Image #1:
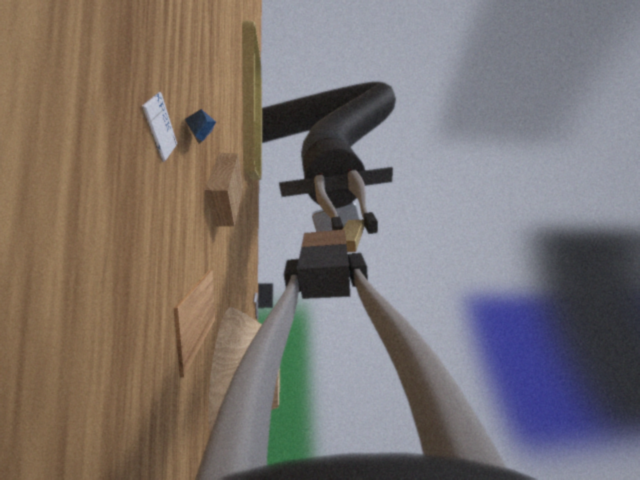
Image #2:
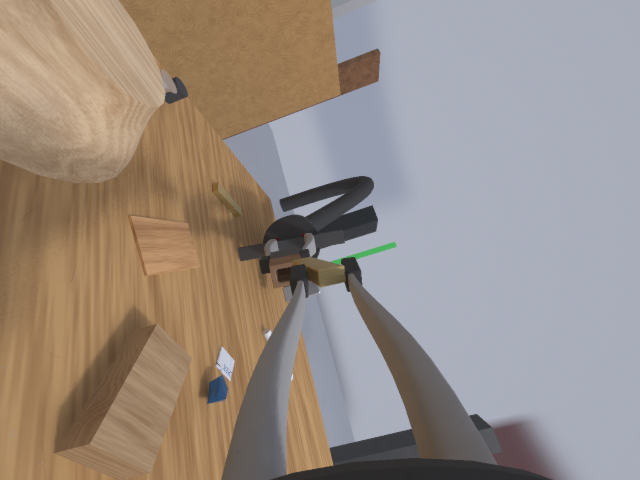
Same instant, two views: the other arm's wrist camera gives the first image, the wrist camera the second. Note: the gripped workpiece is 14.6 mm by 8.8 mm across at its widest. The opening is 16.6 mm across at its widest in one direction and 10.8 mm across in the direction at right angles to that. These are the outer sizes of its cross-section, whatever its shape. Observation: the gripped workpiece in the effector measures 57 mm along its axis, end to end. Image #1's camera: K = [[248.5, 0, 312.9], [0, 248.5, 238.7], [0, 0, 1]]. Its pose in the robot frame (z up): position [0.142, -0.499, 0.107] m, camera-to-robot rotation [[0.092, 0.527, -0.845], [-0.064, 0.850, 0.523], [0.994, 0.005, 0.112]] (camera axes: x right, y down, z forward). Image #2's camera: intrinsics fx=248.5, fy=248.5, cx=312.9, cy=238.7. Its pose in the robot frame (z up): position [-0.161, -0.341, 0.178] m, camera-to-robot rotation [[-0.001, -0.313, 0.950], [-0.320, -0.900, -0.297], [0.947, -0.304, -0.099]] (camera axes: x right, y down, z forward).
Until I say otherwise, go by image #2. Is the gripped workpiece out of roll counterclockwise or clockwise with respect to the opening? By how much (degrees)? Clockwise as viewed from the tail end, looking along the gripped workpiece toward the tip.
Clockwise, 2.8°
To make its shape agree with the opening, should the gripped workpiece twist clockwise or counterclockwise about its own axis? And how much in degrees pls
Counterclockwise, 2.8°
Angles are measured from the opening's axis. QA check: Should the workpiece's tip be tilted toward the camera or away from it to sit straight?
The tip should be tilted 10.3° toward the camera.
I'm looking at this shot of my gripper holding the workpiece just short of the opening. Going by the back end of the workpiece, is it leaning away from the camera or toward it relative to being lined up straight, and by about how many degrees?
Toward the camera, 10.3°
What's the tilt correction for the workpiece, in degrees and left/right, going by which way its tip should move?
11.9° right
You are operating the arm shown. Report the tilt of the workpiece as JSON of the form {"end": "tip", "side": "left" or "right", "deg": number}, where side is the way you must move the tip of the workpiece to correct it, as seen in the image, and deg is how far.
{"end": "tip", "side": "right", "deg": 11.9}
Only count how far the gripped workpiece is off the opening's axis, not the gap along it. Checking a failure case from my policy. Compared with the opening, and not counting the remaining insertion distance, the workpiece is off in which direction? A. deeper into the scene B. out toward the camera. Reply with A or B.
B
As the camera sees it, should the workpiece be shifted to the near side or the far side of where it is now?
the far side
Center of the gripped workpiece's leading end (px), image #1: (345, 246)
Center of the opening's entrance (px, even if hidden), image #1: (325, 244)
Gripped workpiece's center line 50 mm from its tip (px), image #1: (354, 226)
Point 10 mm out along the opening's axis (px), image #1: (325, 236)
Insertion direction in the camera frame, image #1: [-0.06, 0.48, -0.88]
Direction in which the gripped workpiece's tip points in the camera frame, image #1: [-0.28, 0.32, -0.90]
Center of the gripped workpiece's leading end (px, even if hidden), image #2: (302, 264)
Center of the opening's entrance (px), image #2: (287, 274)
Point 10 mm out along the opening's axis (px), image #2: (287, 279)
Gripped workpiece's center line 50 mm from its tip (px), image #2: (327, 274)
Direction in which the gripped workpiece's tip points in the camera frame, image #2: [-0.30, -0.01, 0.95]
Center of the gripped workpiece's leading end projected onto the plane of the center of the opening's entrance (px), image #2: (301, 259)
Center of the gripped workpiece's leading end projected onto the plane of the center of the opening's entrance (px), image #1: (346, 256)
